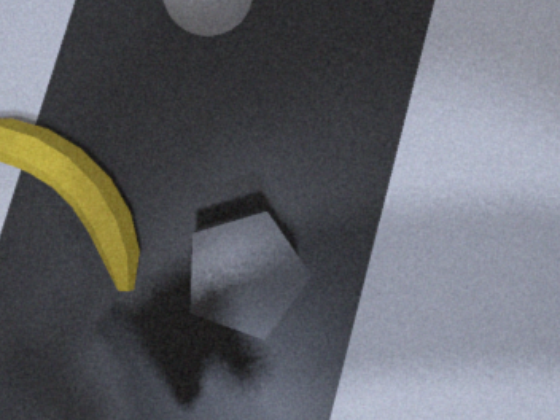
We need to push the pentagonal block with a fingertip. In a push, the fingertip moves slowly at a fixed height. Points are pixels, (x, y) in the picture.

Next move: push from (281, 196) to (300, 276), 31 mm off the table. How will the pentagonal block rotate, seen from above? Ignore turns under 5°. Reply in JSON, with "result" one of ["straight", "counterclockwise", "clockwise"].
{"result": "clockwise"}

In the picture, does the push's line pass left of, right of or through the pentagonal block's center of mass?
Right of it

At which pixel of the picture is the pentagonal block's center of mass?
(243, 267)

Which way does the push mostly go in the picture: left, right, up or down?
down
